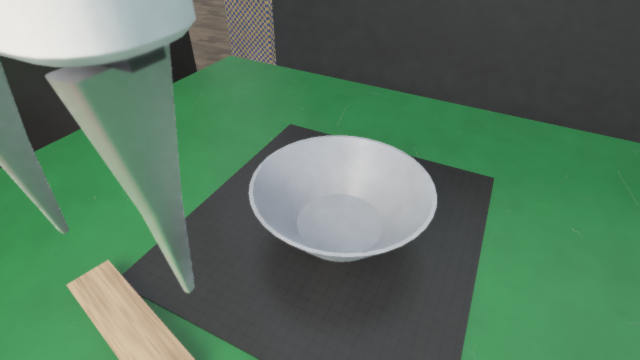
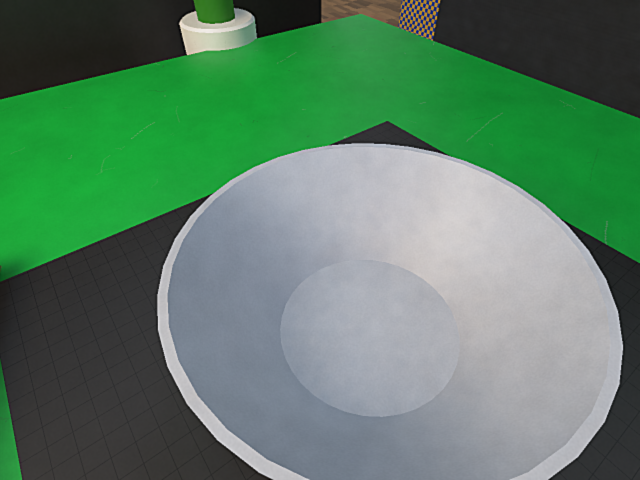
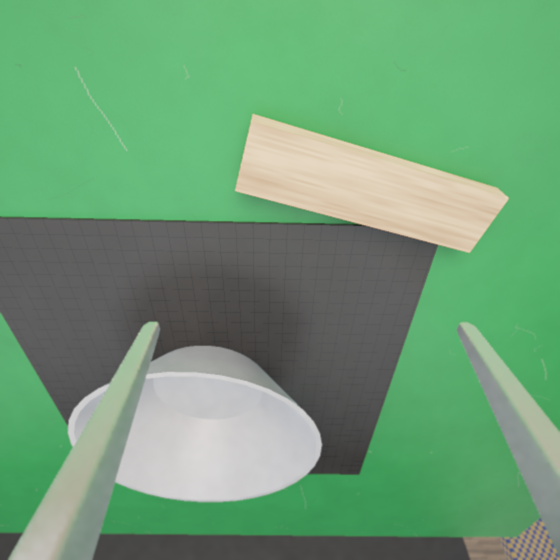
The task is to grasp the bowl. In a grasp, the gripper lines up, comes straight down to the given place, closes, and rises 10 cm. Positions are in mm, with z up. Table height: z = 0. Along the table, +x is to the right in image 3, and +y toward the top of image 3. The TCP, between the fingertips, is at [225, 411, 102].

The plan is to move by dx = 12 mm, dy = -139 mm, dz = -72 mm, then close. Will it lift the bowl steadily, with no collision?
No.
